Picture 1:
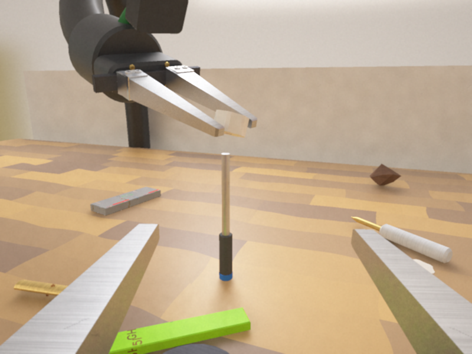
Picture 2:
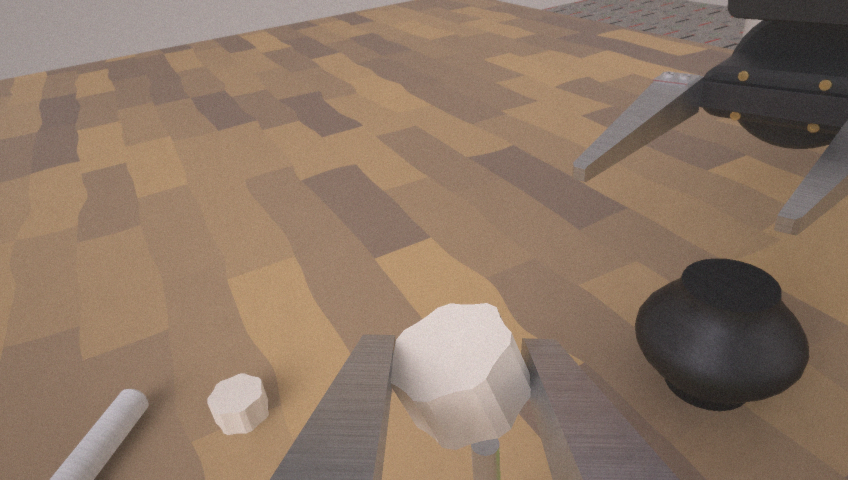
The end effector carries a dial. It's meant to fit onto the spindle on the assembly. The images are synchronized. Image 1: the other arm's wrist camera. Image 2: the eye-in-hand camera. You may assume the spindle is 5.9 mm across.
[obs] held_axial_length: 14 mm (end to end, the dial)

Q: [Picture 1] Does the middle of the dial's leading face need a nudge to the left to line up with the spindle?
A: yes
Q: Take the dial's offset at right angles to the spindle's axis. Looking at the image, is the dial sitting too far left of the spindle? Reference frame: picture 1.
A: No
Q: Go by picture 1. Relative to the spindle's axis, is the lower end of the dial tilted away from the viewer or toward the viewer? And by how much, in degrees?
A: toward, 12°
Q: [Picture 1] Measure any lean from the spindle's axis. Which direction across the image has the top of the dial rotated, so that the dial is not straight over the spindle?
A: Right
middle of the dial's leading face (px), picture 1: [227, 133]
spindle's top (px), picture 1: [225, 153]
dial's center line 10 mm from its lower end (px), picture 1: [231, 119]
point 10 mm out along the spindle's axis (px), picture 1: [225, 139]
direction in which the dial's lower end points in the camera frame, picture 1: [-0.23, 0.97, 0.05]
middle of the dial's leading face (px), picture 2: [472, 395]
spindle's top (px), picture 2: [485, 443]
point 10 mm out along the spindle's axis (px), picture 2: [483, 410]
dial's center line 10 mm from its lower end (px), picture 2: [453, 360]
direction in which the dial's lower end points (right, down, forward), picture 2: [0.39, 0.77, 0.51]
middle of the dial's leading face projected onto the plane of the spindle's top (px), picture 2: [475, 443]
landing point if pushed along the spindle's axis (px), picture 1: [227, 153]
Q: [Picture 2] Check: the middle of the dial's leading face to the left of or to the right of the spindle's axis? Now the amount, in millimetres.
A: left, 2 mm
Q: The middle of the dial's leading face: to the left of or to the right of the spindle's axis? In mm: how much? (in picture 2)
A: left, 2 mm
